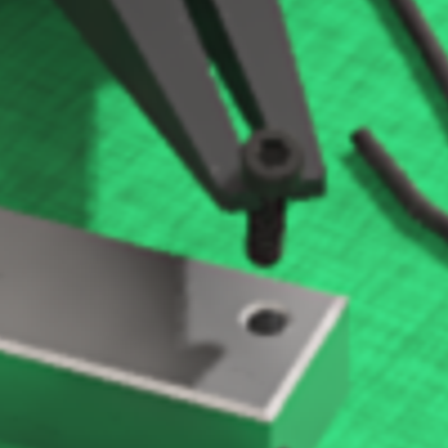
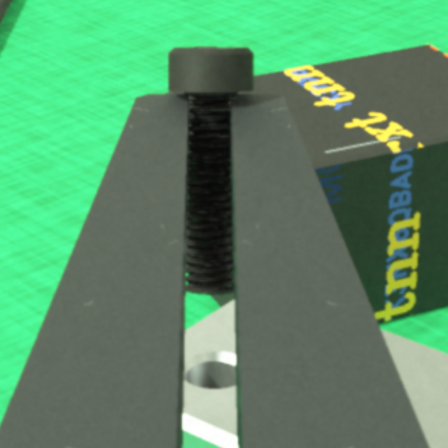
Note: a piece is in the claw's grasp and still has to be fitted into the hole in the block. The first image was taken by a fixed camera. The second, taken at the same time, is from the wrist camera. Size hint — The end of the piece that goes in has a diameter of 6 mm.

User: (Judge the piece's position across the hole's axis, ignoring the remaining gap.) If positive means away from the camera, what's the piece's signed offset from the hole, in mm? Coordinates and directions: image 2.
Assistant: -2 mm
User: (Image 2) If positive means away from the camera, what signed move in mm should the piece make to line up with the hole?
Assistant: +2 mm
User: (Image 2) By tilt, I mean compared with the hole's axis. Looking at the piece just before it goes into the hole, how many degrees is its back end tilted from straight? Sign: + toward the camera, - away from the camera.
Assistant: -19°
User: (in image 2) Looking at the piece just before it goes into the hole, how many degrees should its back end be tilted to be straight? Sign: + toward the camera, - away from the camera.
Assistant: +19°
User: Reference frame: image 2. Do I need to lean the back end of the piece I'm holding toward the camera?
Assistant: Yes.
